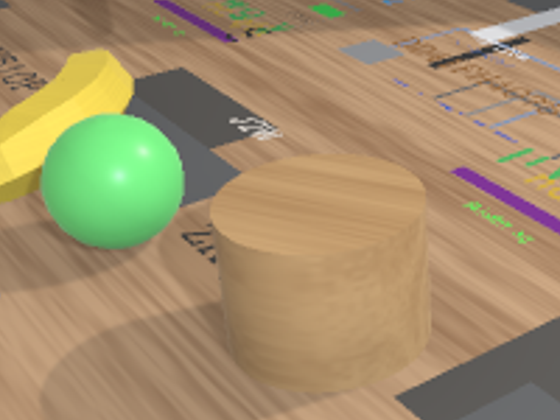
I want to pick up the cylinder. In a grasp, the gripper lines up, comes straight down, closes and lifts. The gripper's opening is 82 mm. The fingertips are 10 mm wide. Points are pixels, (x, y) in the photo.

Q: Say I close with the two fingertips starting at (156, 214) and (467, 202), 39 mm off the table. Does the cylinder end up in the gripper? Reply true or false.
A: true
